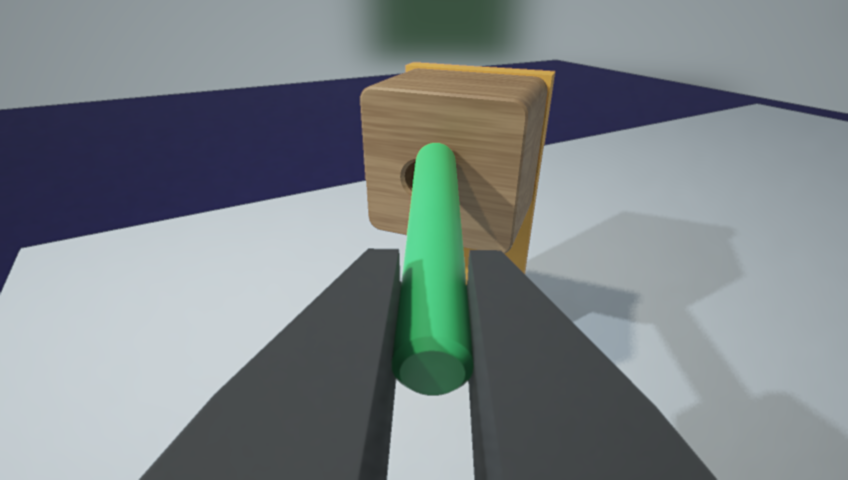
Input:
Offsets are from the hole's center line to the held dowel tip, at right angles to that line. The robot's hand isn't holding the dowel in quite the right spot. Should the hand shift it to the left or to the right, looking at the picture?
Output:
It should shift it to the left.

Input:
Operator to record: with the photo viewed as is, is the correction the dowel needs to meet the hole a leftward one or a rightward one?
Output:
Leftward

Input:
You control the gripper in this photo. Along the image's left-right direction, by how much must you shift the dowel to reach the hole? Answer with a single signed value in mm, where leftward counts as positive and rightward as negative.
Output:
+6.3 mm

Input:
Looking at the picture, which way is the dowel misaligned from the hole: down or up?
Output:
Up

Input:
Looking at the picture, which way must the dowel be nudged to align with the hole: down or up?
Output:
Down

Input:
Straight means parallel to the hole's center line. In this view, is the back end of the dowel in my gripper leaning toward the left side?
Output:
No
